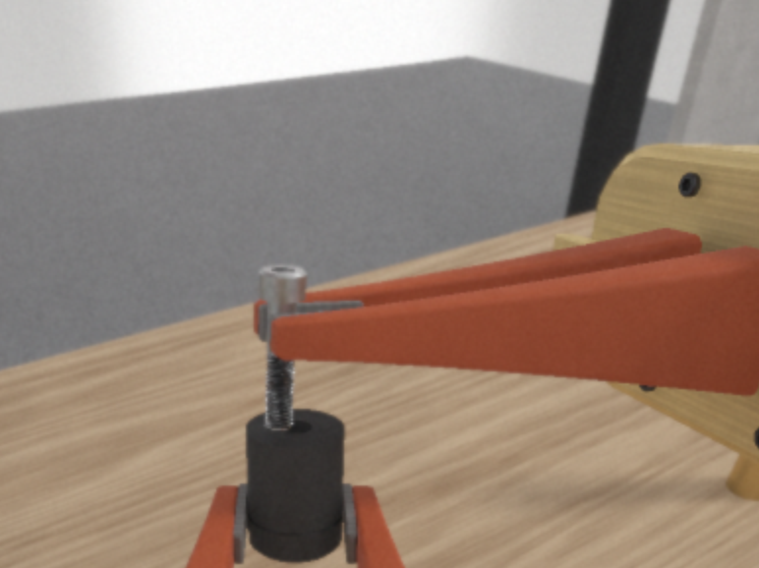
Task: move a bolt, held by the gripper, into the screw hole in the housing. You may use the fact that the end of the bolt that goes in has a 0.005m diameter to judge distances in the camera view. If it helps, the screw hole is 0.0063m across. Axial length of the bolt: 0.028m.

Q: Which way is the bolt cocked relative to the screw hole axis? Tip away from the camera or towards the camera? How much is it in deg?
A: Towards, 1 degree
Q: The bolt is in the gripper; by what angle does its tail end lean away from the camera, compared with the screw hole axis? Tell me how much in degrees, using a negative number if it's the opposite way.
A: 1
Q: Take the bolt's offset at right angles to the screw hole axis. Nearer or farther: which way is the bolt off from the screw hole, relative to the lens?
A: Nearer
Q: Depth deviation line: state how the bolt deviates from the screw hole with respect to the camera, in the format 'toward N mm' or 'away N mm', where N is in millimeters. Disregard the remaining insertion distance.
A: toward 5.3 mm
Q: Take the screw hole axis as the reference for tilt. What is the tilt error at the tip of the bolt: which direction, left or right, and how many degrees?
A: Left, 2°
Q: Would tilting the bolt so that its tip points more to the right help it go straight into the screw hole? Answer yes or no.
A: yes
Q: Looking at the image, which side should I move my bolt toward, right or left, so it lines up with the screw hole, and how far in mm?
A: Right, 3.0 mm
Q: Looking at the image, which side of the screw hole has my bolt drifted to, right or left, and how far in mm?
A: Left, 3.0 mm
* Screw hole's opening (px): [295, 426]
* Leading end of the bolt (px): [278, 426]
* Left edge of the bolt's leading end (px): [264, 425]
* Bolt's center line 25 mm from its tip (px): [282, 285]
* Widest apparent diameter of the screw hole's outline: 34 px
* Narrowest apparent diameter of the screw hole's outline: 13 px
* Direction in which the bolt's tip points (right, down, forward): [-0.03, 0.92, 0.39]
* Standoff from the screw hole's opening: 2.4 mm
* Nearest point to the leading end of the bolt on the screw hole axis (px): [295, 414]
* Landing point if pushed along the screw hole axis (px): [278, 438]
